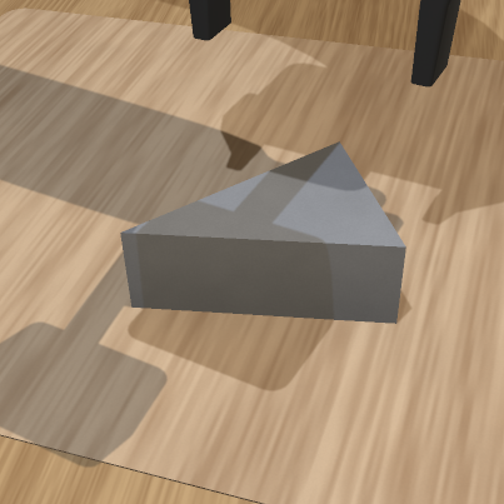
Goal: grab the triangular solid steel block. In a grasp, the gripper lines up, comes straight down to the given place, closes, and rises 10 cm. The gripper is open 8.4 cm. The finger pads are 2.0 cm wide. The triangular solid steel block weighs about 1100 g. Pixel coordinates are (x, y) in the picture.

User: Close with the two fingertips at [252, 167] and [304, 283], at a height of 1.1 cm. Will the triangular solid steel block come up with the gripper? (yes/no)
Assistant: no
